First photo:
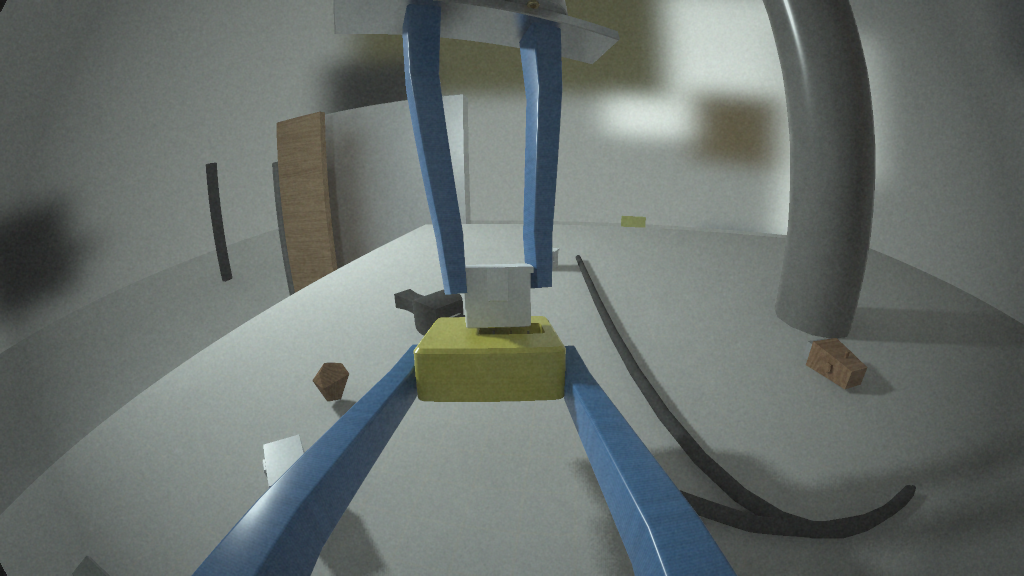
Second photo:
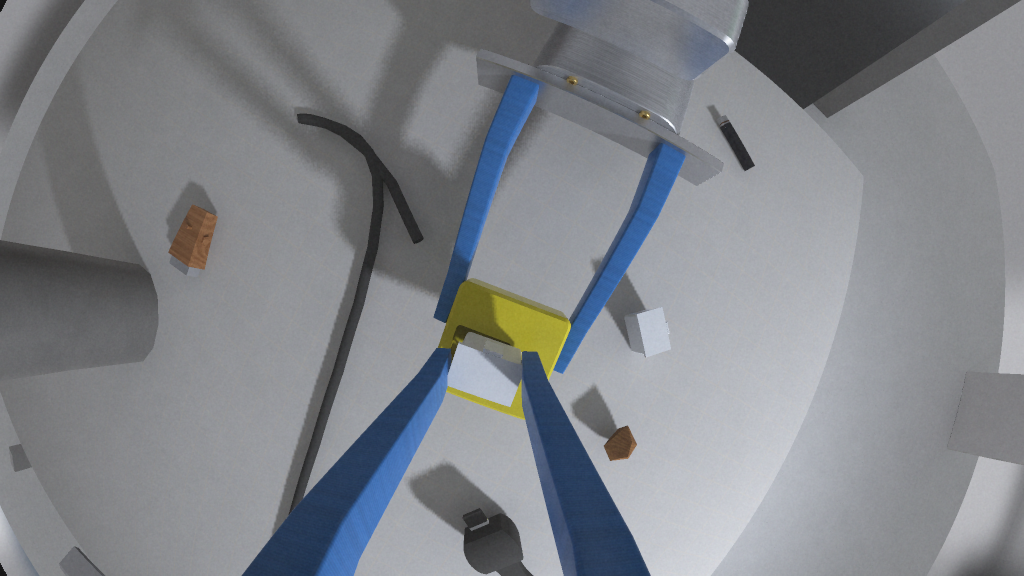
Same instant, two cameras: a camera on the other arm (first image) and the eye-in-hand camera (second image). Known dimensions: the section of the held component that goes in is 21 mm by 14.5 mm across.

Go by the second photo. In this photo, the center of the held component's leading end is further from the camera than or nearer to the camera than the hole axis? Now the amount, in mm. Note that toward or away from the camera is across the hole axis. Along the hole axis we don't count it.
0 mm
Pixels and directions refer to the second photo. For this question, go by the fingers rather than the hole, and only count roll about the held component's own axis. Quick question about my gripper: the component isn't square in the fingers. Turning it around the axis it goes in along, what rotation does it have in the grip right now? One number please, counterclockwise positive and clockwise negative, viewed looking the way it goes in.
-18.1°
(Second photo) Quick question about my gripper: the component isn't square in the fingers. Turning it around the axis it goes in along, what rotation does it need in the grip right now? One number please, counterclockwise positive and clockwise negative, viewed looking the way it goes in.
18.1°
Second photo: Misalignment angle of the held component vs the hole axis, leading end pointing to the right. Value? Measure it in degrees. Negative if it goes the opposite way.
-0.6
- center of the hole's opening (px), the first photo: [511, 328]
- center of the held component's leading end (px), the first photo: [498, 322]
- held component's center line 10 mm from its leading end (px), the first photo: [497, 293]
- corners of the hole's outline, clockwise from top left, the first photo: [480, 323], [540, 322], [545, 333], [478, 334]
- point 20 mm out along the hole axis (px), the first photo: [510, 269]
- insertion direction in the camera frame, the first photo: [0.01, 0.99, 0.13]
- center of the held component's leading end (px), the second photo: [488, 358]
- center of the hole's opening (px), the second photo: [478, 352]
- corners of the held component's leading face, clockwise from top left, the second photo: [467, 330], [522, 349], [509, 384], [456, 365]
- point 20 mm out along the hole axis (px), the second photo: [471, 369]
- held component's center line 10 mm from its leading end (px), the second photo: [486, 366]
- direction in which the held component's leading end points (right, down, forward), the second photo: [-0.01, -0.12, 0.99]
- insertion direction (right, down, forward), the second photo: [0.00, -0.11, 0.99]
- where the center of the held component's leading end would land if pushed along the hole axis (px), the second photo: [489, 356]
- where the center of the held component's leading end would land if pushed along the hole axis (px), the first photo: [498, 328]
